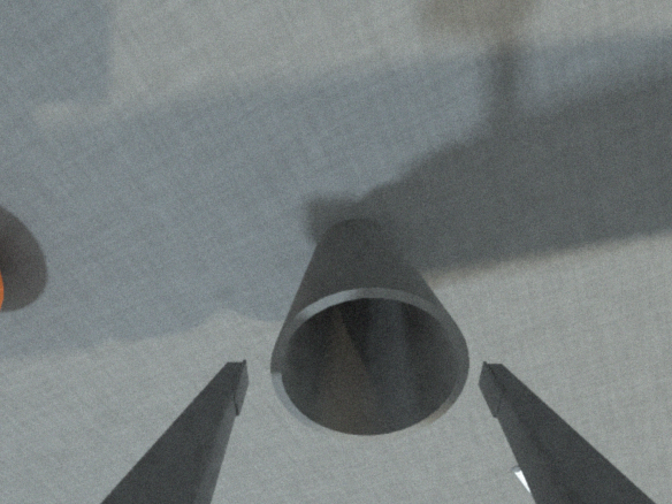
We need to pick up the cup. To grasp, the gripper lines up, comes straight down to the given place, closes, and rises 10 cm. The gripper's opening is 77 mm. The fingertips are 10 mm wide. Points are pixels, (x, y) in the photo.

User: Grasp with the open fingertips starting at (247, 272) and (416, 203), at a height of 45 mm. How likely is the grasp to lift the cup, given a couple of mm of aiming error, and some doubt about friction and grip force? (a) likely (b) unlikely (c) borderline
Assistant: b
